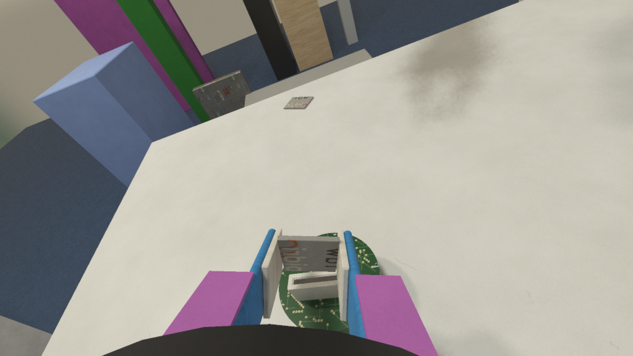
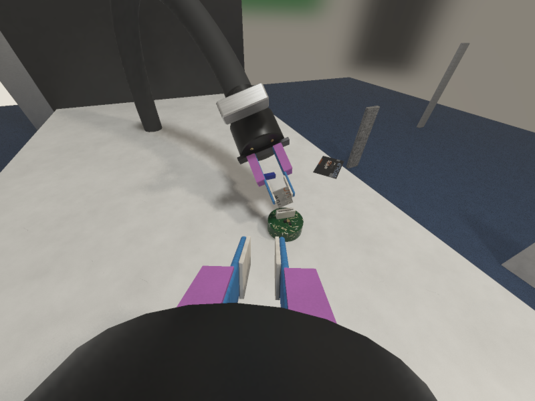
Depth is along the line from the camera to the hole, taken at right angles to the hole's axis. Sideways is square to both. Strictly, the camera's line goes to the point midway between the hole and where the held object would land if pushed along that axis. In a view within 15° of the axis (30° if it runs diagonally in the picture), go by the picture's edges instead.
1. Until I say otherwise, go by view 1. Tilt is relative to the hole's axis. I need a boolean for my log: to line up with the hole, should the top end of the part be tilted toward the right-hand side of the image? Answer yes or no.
no

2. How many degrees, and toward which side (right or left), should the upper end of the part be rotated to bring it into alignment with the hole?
11° to the left

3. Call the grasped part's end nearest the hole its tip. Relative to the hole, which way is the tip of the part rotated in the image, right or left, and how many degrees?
Left, 11 degrees

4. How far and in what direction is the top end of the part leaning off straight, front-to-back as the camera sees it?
16° toward the camera

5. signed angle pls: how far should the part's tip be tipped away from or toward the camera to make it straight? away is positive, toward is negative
-16°

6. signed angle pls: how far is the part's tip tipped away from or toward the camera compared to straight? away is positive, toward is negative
+16°
